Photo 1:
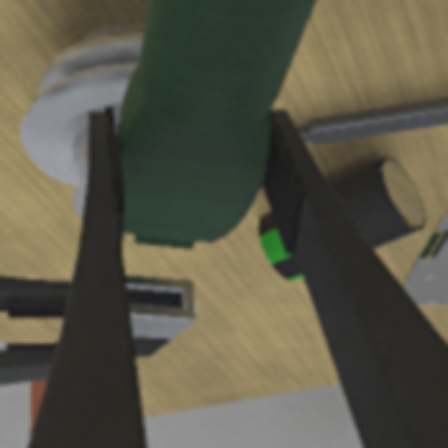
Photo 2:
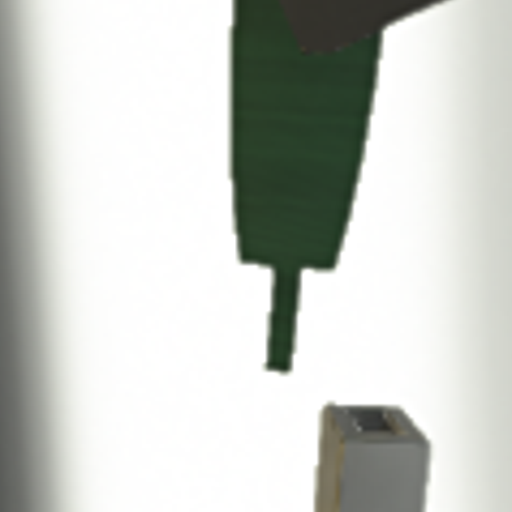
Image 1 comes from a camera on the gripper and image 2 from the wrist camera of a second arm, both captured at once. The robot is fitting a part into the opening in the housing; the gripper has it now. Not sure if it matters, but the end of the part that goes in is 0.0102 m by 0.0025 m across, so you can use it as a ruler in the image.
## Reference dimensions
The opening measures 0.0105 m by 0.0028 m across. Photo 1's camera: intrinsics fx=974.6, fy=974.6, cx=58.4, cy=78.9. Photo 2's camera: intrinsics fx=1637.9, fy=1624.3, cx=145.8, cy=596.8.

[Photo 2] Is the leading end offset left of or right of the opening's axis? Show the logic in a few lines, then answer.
Leading end at [281, 350], opening at [374, 419]
Gap along the axis ≈ 5.5 mm
Pushed straight in, it lands at [276, 415]
Its miss has a component of 97.5 px left
Scale that way ≈ 11.93 px/mm
Offset = 97.5 / 11.93 = 8.2 mm
So: Left
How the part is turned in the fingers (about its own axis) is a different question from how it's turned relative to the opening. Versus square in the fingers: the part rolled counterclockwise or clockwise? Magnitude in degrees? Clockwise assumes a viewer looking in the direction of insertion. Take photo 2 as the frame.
Clockwise, 7°
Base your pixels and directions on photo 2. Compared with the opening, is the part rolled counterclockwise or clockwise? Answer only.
Clockwise
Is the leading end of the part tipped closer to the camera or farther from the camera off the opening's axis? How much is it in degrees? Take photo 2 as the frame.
Farther, 15°
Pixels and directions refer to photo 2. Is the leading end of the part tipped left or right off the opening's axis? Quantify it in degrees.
Left, 1°
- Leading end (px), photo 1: [163, 240]
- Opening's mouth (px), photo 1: [155, 296]
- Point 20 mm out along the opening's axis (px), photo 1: [199, 255]
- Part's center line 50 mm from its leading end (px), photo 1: [204, 90]
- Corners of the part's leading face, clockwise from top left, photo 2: [270, 326], [297, 329], [292, 375], [263, 373]
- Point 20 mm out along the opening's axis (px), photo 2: [395, 177]
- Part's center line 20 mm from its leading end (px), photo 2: [302, 111]
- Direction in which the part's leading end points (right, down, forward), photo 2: [-0.04, 0.84, 0.54]
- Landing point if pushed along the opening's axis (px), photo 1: [152, 251]
